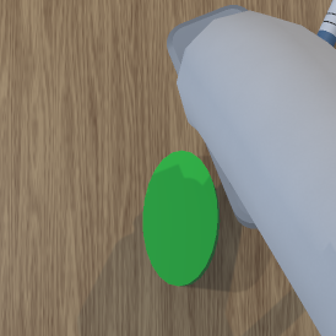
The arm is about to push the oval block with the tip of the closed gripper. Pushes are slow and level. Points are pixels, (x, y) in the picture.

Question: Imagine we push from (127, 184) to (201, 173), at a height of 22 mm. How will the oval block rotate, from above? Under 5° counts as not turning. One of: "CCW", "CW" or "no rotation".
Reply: CW
